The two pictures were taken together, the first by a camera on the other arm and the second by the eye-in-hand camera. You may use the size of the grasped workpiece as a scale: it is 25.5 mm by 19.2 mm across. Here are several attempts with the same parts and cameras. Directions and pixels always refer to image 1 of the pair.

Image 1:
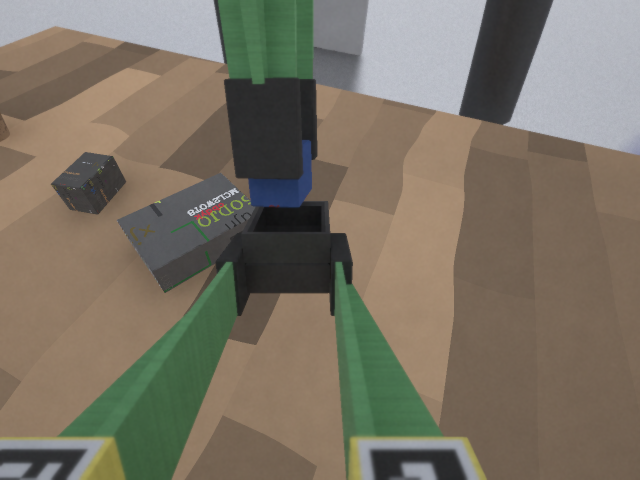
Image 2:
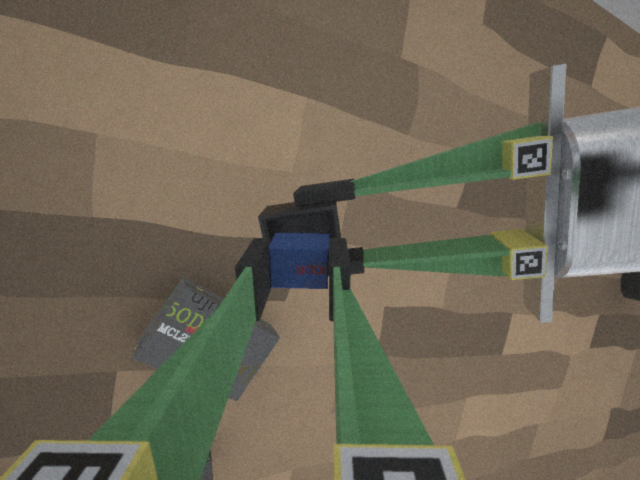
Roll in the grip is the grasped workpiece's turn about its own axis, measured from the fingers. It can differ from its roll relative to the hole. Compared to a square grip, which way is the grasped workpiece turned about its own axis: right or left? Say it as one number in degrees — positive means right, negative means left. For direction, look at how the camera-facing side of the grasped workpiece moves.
-1
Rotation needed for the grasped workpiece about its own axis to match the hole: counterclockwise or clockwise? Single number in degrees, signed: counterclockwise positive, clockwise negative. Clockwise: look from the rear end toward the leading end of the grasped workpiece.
10
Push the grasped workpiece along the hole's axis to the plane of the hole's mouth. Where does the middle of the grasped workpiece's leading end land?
(284, 215)
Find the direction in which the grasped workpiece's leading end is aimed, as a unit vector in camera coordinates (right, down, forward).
[0.02, 0.91, 0.42]

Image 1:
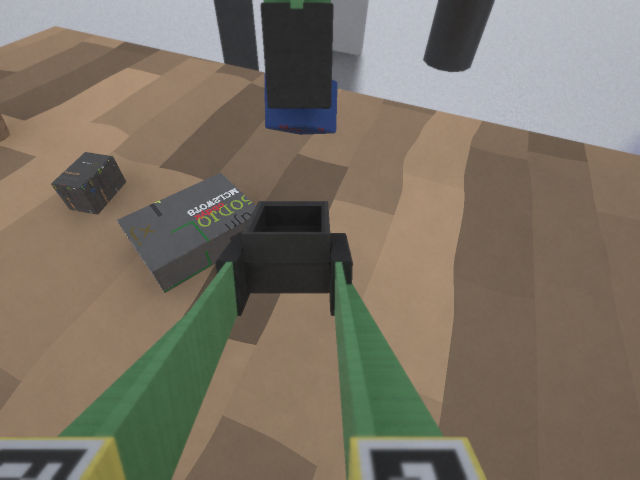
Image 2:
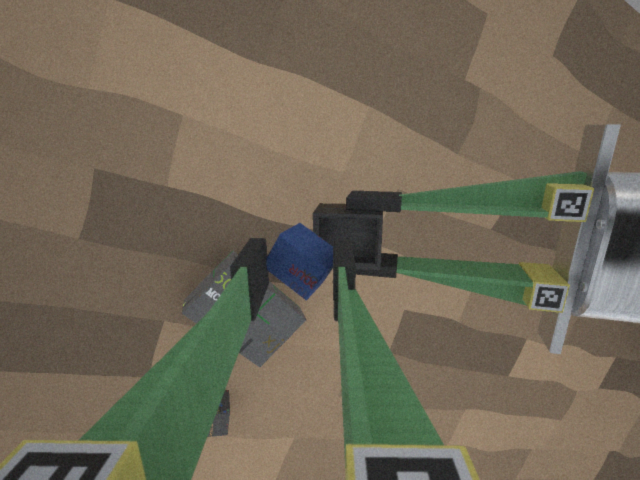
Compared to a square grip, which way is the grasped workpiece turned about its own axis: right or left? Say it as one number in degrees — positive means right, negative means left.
-32
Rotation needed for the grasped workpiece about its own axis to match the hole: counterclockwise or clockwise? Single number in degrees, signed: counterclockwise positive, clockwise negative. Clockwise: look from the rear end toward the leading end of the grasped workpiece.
31
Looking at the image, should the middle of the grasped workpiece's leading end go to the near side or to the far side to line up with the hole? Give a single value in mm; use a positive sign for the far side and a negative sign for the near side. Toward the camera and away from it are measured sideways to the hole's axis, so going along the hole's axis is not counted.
-14.2
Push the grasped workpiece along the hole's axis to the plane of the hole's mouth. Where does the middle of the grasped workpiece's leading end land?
(303, 204)
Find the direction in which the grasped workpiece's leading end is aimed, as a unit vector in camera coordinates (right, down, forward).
[-0.02, 0.98, 0.20]

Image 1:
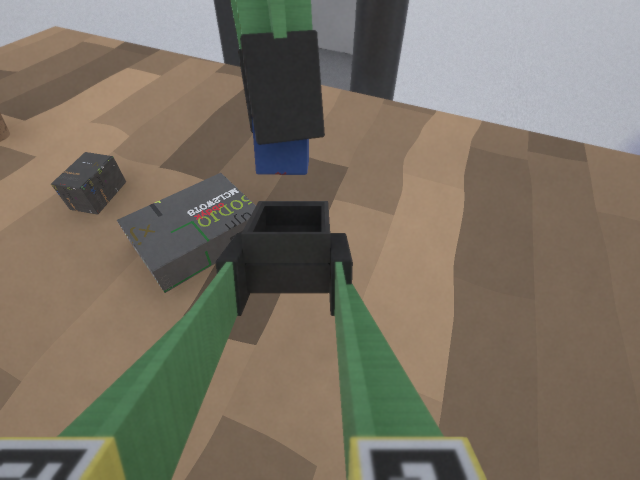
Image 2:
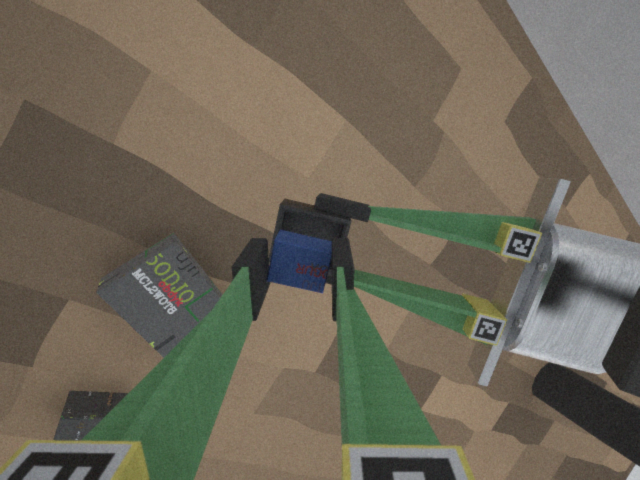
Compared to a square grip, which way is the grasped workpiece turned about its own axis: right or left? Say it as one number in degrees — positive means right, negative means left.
-14
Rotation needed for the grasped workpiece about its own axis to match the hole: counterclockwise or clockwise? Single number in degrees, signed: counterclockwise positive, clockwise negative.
0
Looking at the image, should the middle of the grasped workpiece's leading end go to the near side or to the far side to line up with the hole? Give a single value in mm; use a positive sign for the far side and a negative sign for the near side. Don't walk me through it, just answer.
-2.7
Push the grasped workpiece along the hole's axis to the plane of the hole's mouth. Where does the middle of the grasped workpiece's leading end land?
(286, 213)
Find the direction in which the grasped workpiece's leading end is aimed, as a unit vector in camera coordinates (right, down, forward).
[0.00, 0.91, 0.42]

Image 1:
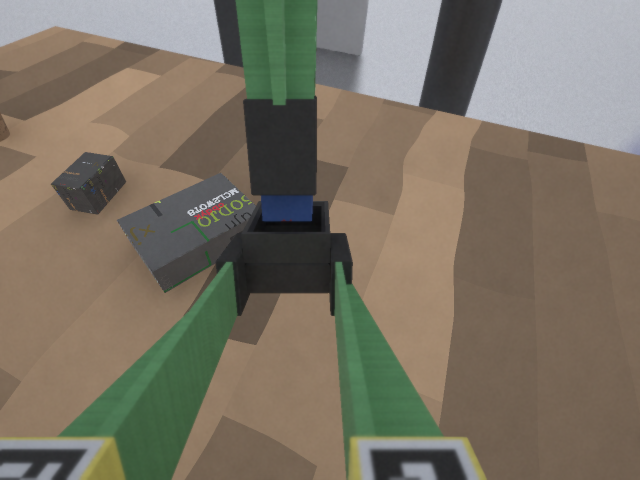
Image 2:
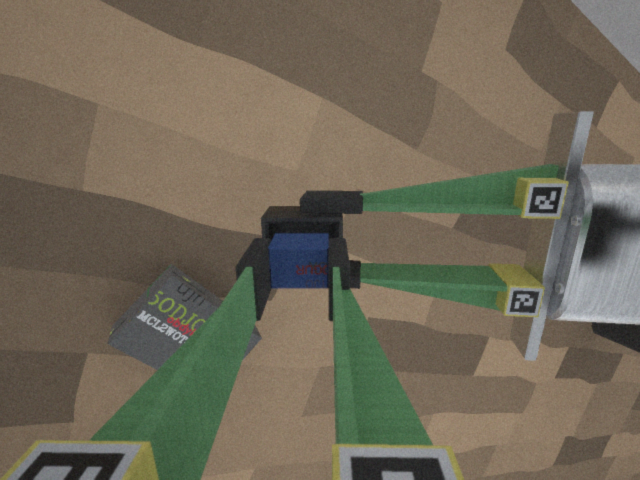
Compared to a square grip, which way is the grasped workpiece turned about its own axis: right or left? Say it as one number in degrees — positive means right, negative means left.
0
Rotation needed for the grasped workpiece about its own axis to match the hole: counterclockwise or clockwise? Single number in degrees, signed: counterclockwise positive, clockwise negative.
0
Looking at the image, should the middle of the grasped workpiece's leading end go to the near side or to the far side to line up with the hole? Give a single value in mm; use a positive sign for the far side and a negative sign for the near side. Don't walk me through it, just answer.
0.0
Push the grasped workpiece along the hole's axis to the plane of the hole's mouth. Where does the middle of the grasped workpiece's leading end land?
(290, 215)
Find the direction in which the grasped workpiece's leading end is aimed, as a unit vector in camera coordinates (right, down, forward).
[0.00, 0.91, 0.42]
